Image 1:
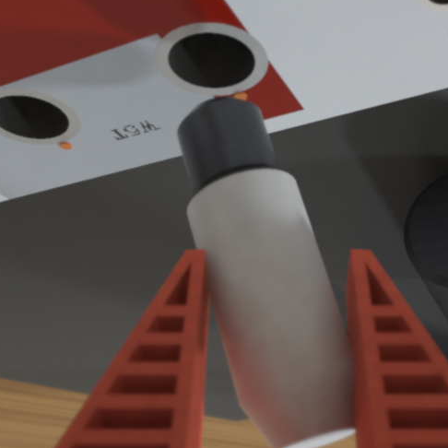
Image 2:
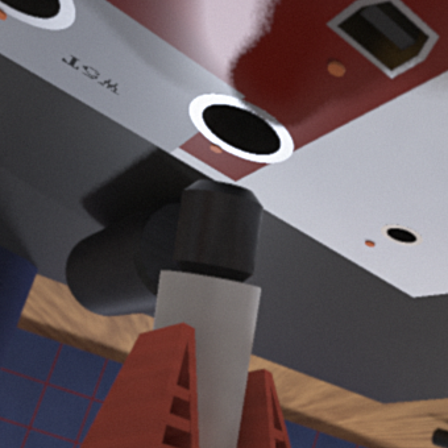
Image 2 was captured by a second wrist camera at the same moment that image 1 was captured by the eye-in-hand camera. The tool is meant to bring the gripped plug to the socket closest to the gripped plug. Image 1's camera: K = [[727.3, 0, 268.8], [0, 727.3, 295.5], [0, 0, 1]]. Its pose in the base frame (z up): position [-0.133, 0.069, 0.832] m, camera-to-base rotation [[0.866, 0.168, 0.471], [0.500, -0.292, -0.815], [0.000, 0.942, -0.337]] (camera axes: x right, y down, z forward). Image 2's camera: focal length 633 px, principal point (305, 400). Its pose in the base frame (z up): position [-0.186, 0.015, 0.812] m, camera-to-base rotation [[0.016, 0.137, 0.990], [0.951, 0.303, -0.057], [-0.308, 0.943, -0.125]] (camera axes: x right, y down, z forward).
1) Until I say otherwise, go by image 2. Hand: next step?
Tilt the gripped plug's back end 11.4 deg left and 11.3 deg towards the camera, pivoting on its tip. Shift the gripped plug 1 mm left and 1 mm towards the camera. Then guide it straight in.
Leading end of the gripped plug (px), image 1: (216, 115)
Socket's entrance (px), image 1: (211, 61)
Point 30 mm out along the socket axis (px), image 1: (205, 249)
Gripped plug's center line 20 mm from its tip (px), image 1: (254, 239)
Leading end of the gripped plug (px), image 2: (225, 187)
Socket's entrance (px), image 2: (241, 130)
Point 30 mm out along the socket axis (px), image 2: (176, 312)
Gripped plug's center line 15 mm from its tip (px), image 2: (210, 286)
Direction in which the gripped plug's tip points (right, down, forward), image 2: [0.16, -0.98, -0.11]
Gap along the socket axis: 9 mm
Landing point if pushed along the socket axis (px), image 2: (244, 134)
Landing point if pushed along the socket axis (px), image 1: (217, 62)
